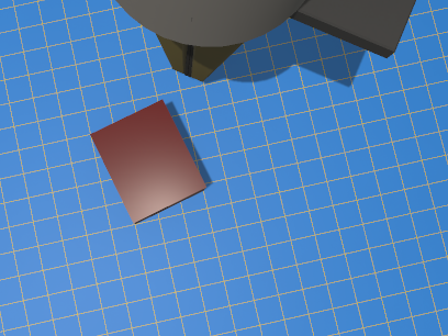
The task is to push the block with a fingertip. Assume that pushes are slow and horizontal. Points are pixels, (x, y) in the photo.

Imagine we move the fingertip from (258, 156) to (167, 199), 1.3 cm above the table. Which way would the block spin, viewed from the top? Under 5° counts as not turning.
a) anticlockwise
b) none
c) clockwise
c
